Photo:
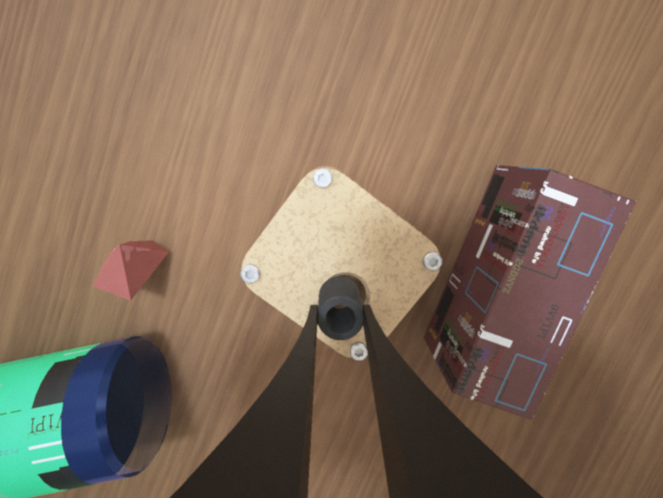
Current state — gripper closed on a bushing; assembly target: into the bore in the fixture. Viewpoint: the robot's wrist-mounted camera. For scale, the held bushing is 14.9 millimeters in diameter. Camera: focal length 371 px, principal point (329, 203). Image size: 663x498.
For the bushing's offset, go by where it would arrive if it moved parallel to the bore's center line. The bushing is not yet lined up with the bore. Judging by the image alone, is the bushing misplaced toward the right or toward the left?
Toward the left
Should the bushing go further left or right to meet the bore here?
right
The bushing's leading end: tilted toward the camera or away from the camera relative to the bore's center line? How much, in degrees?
toward, 1°
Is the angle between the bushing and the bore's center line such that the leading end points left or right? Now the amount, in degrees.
0°
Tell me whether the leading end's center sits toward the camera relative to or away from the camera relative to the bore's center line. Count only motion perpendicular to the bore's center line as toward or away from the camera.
toward
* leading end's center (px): (339, 295)
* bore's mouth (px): (345, 296)
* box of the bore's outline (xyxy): [324, 275, 366, 316]
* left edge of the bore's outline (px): (324, 298)
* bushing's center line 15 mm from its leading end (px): (340, 314)
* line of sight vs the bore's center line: 22°
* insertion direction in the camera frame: [0.00, -0.13, 0.99]
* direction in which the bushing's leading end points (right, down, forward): [0.00, -0.16, 0.99]
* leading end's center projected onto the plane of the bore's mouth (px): (339, 293)
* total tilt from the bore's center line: 1°
